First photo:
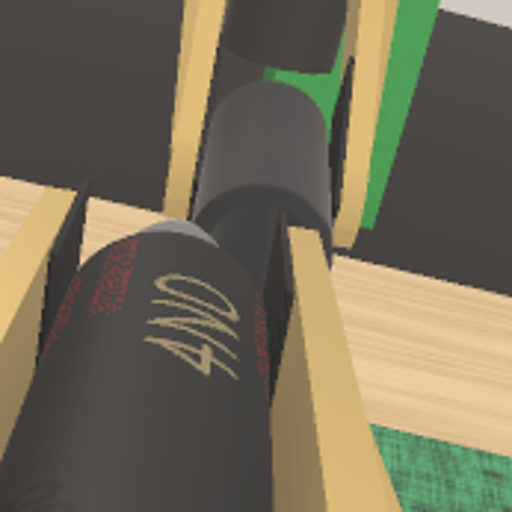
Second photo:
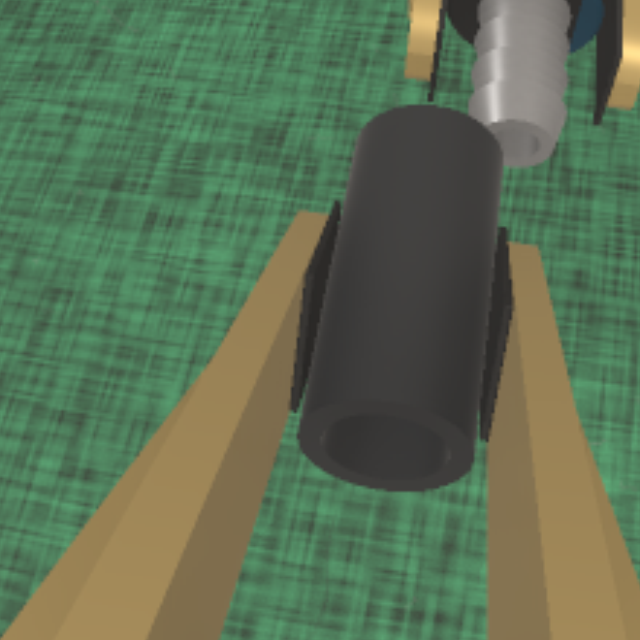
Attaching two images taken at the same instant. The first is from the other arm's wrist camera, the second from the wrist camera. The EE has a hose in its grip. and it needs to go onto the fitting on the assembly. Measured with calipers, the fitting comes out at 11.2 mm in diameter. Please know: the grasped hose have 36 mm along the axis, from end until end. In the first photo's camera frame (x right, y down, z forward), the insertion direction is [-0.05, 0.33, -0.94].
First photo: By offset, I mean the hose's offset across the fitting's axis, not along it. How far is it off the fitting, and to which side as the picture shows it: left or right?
9.2 mm to the right
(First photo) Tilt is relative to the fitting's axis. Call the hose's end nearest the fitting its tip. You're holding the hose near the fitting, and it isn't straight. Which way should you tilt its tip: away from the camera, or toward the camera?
toward
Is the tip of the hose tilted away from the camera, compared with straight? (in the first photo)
Yes
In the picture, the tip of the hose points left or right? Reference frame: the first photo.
left
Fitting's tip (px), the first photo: [174, 258]
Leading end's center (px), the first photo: [260, 252]
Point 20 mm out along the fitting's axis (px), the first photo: [183, 205]
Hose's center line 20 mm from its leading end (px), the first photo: [265, 182]
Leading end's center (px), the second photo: [429, 156]
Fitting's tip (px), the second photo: [514, 144]
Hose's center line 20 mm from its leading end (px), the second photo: [407, 304]
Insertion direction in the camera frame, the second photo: [0.11, -0.86, 0.50]
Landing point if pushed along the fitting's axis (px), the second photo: [433, 127]
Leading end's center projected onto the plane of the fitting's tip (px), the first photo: [260, 263]
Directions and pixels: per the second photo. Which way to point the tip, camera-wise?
Toward the camera.
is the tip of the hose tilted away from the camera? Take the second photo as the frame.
yes
